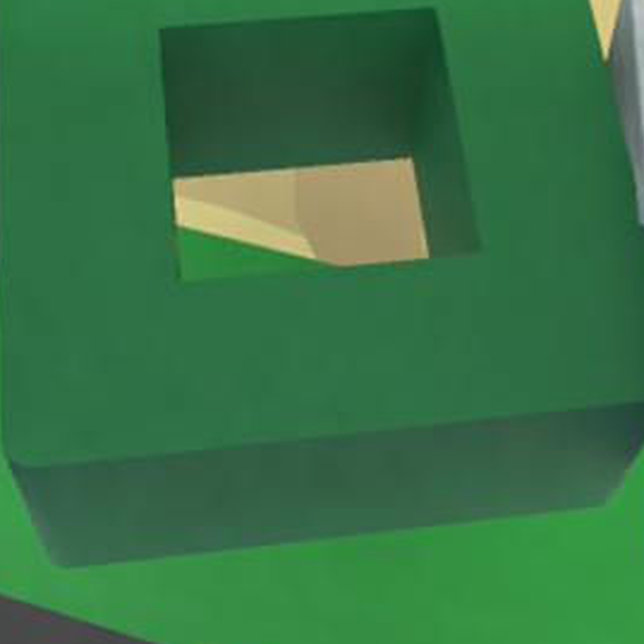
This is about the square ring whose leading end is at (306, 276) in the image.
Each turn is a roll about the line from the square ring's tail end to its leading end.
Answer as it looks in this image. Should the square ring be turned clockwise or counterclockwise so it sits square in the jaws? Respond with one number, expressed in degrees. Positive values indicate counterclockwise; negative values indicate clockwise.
-9
